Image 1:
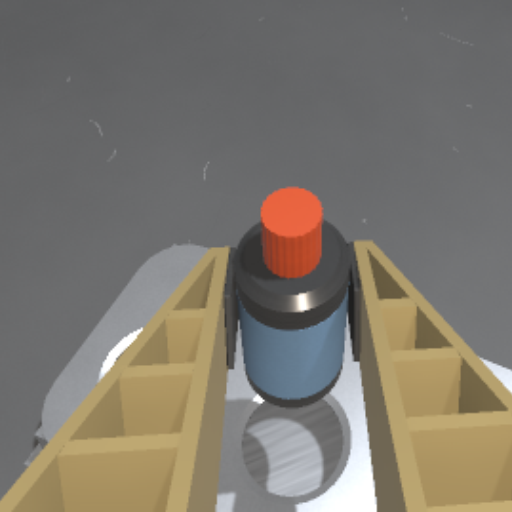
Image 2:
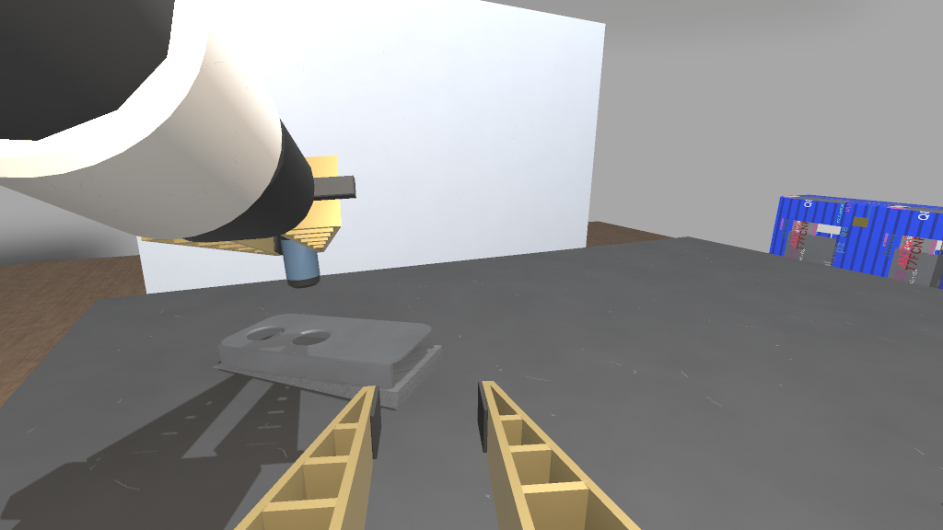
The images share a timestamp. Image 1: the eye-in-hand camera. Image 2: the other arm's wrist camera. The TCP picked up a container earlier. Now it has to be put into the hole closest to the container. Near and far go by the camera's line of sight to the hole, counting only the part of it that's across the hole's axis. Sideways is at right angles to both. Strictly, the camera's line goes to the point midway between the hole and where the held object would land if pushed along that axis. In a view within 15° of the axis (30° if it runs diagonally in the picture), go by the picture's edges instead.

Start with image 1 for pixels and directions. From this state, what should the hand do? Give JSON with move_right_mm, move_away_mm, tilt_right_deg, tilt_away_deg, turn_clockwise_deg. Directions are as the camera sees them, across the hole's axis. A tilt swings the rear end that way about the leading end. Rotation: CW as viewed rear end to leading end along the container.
{"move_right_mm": -0.7, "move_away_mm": -0.4, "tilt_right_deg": 0, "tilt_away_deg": 0, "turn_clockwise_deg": 0}
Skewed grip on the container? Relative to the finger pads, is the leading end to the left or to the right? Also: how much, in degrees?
0°
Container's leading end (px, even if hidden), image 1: (294, 362)
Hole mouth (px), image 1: (292, 439)
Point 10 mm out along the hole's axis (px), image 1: (292, 421)
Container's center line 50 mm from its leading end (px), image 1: (291, 220)
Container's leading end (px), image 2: (304, 284)
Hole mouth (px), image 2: (311, 337)
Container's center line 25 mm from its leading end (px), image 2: (299, 248)
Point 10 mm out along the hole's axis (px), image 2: (309, 323)
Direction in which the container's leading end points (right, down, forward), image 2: [0.05, 0.97, 0.23]
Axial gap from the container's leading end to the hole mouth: 37.5 mm
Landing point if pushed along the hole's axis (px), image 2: (312, 336)
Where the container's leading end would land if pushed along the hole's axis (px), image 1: (295, 437)
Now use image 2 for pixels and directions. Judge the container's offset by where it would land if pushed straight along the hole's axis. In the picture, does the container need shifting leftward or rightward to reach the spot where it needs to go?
It needs shifting leftward.
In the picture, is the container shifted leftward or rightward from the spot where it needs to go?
It's shifted rightward.
